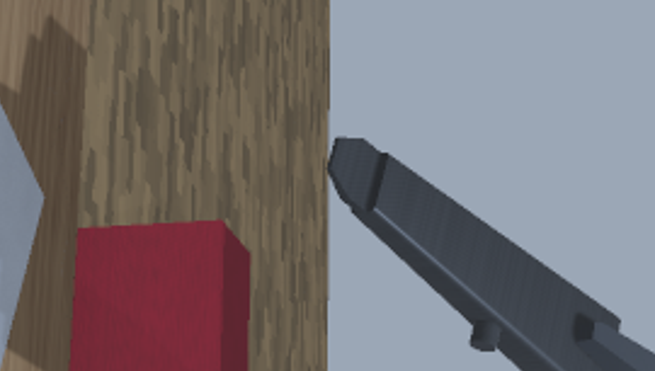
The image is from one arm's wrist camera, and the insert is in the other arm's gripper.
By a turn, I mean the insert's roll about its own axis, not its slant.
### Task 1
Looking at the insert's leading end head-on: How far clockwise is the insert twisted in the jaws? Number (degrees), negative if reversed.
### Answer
7
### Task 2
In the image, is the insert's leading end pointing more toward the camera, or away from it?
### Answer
Toward
